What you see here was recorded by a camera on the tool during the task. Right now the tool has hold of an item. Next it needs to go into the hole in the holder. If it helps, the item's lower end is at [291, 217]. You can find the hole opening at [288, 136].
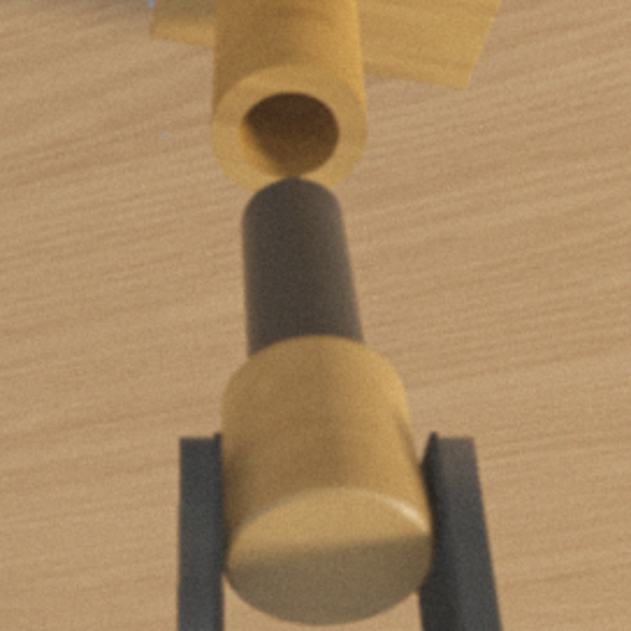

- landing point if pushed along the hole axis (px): [289, 150]
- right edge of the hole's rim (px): [339, 133]
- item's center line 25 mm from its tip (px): [303, 326]
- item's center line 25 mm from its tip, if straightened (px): [294, 346]

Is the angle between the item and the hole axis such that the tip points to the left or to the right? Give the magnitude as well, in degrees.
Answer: 3° left

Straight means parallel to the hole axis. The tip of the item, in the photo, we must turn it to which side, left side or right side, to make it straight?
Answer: right

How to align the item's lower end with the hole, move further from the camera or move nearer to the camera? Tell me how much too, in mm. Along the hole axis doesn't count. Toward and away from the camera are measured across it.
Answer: 2.5 mm nearer

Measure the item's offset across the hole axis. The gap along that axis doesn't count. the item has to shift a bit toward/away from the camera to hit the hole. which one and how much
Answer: toward, 2.5 mm

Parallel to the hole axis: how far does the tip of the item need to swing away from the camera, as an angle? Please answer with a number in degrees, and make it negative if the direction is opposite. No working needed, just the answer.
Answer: -7

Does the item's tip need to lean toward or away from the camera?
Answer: It needs to lean toward the camera.
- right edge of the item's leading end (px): [331, 214]
